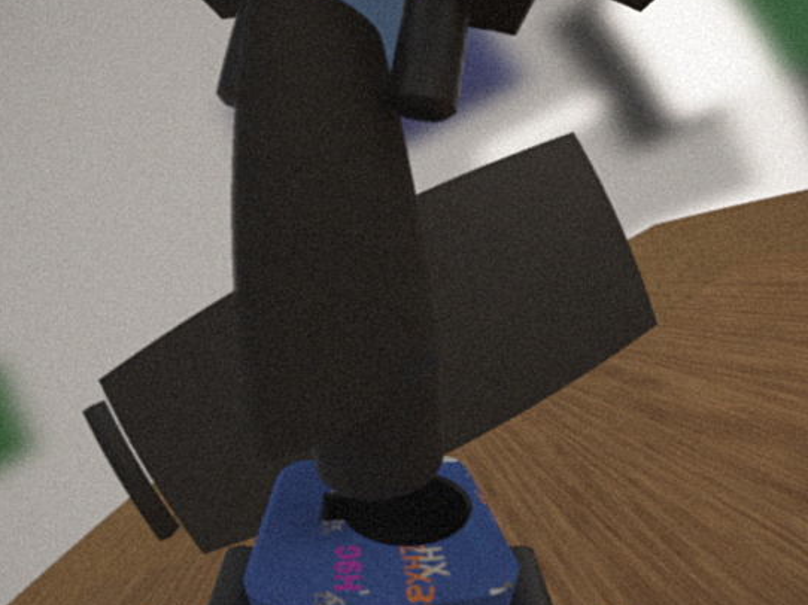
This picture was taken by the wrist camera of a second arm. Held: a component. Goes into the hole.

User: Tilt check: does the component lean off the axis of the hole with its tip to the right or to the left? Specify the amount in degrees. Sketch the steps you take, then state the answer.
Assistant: Tip at (380, 461)
50 mm back along its center line: (347, 209)
If it were straight, that would be at (377, 209)
The difference has a component of 27.9 px to the left
At about 5.62 px/mm, that's 27.9 / 5.62 = 5.0 mm
Its rear end leans asin(5.0 / 50) = 6° that way, so its tip points to the right
Answer: Right, 6°
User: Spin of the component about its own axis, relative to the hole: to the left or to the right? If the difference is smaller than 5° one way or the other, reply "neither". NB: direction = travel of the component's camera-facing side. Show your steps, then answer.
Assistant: Across its tip, its midline runs from (325, 447) to (446, 475)
Matched to the hole, that would run from (311, 468) to (449, 450)
So it's rolled about 34° to the left
Answer: Left
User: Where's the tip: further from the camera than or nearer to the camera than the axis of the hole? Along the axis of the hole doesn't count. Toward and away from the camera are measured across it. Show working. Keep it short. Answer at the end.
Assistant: Tip at (380, 461), hole at (406, 503)
Gap along the axis ≈ 14.5 mm
Pushed straight in, it lands at (381, 515)
Its miss has a component of 12.4 px nearer to the camera
Scale that way ≈ 2.52 px/mm
Offset = 12.4 / 2.52 = 4.9 mm
Answer: Nearer
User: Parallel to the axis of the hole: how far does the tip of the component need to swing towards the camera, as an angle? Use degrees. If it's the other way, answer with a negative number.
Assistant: 5
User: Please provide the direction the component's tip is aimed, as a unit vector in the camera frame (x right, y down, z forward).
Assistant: [0.11, 0.96, 0.27]
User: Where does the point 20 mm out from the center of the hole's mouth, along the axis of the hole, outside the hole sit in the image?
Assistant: (407, 428)
